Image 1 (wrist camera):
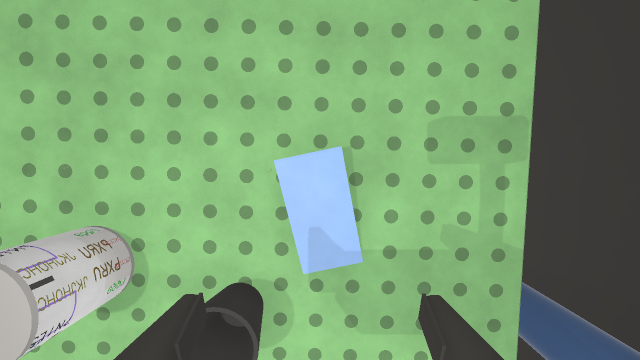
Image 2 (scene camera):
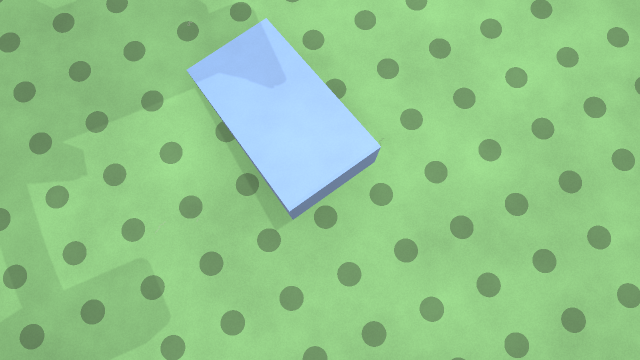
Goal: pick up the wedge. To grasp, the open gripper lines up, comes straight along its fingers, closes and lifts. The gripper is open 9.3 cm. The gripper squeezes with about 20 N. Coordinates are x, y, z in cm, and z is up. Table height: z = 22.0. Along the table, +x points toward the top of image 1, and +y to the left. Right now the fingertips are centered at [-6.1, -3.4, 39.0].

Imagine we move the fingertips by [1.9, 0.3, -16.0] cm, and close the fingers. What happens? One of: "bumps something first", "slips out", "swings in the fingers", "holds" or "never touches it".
holds
